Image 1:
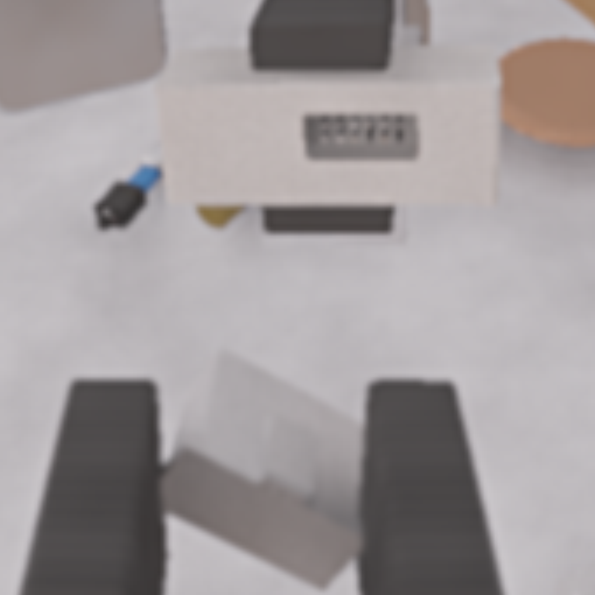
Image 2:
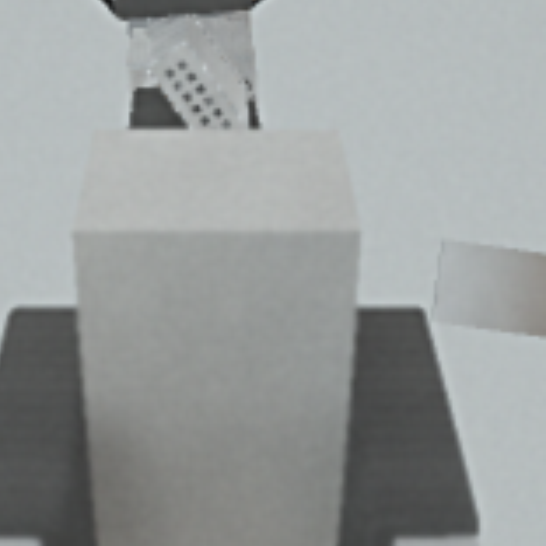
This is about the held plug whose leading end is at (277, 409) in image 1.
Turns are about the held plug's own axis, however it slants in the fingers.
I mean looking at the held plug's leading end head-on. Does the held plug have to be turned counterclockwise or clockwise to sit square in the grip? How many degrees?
clockwise, 30°

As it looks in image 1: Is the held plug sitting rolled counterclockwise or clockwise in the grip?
clockwise
